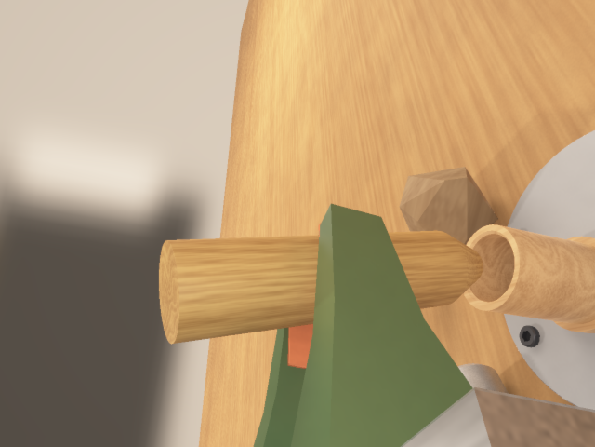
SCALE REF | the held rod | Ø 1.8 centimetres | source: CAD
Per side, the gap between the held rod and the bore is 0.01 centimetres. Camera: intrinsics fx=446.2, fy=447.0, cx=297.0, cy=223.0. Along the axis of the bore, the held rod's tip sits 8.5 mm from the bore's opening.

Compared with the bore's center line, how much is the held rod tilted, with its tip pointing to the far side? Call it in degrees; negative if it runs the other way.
+12

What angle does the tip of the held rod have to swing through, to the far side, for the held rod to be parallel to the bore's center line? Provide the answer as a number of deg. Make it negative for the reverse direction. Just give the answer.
-12

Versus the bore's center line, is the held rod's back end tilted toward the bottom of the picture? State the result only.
Yes

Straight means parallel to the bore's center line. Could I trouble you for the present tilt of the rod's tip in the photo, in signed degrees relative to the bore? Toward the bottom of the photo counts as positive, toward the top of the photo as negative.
-11°

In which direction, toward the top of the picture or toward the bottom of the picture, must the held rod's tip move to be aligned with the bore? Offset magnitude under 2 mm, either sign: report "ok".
ok

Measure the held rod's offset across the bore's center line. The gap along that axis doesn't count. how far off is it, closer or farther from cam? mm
closer, 4 mm

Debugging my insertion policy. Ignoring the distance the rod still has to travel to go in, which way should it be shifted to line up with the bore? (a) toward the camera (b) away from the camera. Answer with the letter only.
b
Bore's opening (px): (486, 267)
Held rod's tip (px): (469, 265)
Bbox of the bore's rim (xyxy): [464, 233, 512, 301]
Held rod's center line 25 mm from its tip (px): (390, 272)
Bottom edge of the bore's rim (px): (481, 301)
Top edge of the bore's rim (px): (492, 233)
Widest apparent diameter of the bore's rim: 69 px
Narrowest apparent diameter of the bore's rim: 47 px
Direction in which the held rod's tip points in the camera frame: [0.89, -0.02, 0.46]
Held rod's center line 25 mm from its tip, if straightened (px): (380, 249)
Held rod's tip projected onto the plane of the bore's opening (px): (497, 270)
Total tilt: 16°
